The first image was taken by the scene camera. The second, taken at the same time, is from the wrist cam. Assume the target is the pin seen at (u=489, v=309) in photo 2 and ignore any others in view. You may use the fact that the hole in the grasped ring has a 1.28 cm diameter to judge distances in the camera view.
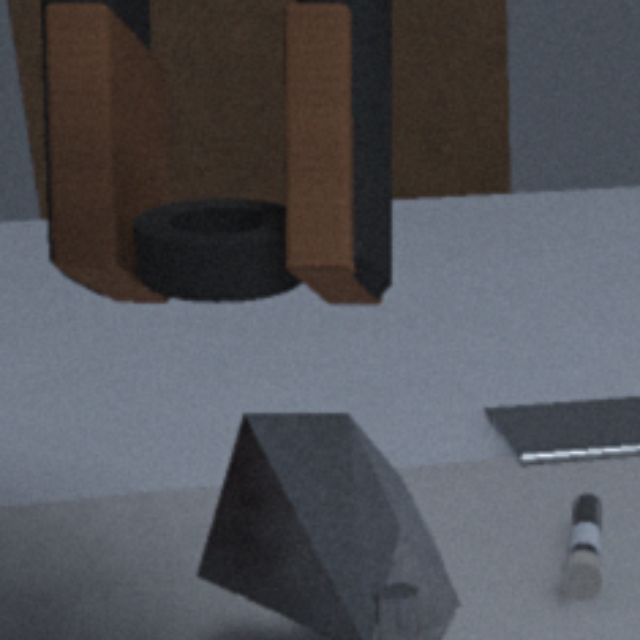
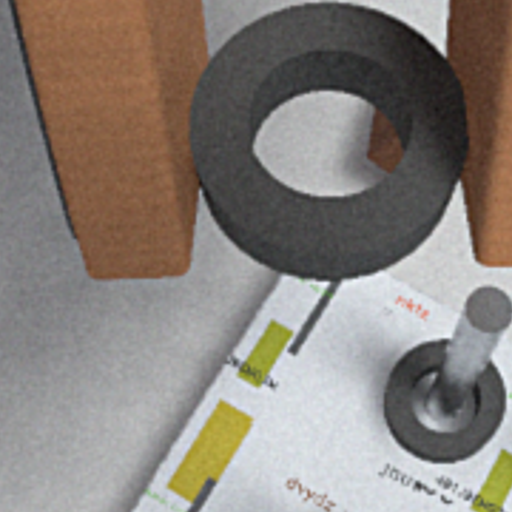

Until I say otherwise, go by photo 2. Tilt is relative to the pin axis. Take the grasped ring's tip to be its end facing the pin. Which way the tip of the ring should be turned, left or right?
It should be turned to the right.

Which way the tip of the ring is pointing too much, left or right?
It points too much to the left.

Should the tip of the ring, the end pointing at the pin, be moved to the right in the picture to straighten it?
Yes

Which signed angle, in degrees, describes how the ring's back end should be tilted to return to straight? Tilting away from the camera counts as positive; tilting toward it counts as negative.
+3.3°

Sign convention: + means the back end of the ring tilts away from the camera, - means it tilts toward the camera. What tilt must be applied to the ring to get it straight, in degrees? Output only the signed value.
+3.3

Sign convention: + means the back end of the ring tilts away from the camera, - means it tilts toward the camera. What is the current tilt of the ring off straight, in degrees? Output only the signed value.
-3.3

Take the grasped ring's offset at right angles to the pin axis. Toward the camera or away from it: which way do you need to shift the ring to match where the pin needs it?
Away

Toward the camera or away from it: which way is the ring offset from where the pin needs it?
Toward

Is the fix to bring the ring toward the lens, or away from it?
Away from the lens, 6 mm.

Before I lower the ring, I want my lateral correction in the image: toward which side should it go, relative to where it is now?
The right.
